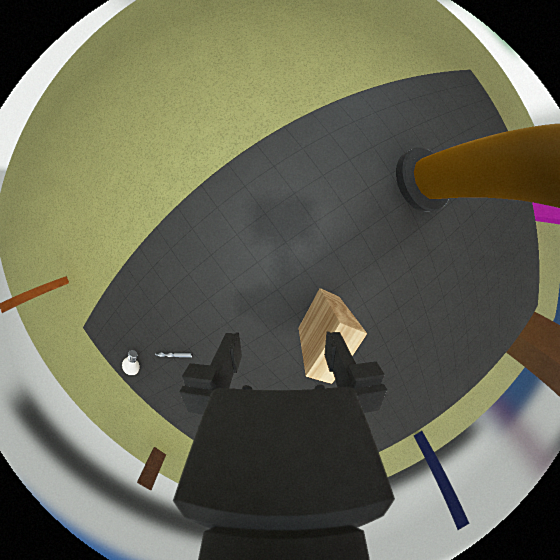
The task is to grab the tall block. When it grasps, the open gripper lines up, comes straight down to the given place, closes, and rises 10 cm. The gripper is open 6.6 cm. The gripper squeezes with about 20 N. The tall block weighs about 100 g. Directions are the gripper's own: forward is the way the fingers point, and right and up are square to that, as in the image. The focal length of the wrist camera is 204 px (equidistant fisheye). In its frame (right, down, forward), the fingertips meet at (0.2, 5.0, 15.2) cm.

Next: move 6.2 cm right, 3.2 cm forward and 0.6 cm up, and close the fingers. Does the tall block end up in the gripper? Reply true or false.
true
